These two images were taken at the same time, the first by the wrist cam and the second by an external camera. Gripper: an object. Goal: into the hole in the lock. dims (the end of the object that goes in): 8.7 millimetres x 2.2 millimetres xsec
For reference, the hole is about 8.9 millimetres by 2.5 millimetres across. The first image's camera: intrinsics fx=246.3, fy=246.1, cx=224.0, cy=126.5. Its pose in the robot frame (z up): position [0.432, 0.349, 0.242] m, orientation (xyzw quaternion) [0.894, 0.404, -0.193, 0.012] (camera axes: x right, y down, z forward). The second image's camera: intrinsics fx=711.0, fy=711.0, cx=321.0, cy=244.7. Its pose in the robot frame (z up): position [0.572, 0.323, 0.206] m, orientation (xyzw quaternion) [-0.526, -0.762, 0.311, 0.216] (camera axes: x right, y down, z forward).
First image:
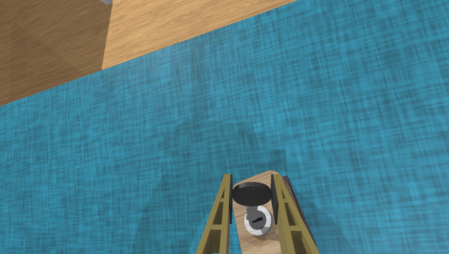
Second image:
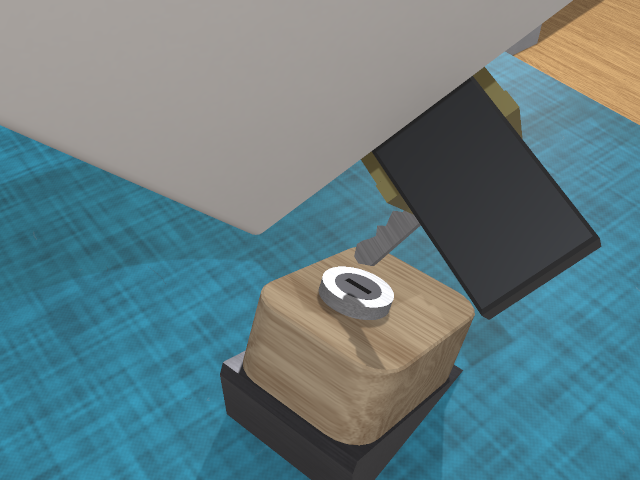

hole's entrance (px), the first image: [257, 220]
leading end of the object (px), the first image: [250, 219]
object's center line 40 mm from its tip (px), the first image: [251, 191]
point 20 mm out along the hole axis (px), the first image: [247, 214]
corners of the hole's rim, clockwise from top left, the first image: [251, 220], [262, 216], [263, 219], [252, 223]
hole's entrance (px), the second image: [358, 286]
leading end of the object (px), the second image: [358, 259]
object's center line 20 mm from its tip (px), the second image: [405, 218]
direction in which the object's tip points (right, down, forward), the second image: [-0.64, 0.60, 0.47]
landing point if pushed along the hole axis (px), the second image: [350, 282]
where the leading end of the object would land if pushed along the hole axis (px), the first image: [254, 221]

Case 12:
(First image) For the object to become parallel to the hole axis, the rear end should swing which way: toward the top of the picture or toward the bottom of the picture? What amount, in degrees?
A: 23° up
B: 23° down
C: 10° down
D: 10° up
B

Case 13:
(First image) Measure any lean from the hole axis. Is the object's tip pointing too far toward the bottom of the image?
Yes

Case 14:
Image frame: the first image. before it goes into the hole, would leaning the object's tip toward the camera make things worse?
no

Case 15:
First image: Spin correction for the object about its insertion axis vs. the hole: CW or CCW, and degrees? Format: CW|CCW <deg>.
CCW 10

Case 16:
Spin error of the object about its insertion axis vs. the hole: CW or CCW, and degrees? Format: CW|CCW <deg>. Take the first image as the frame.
CW 10

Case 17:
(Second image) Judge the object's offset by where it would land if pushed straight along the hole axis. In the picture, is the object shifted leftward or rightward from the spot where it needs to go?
It's shifted leftward.

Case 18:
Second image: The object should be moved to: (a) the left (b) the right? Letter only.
b

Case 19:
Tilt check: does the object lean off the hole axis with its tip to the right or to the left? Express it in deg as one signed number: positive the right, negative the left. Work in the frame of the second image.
-27

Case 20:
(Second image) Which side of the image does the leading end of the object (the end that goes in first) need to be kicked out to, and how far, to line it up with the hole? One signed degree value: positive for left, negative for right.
-27°
